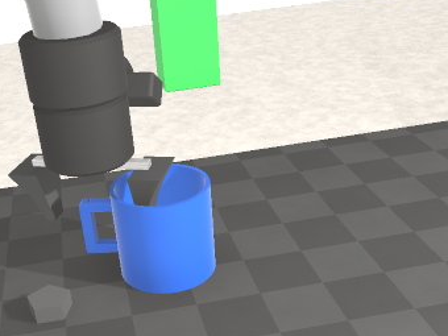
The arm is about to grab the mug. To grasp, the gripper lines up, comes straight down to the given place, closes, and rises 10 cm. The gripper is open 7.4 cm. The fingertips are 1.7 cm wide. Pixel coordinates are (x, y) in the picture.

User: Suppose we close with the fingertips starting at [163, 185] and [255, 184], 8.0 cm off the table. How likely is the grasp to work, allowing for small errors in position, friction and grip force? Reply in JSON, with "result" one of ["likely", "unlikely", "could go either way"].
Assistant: {"result": "could go either way"}
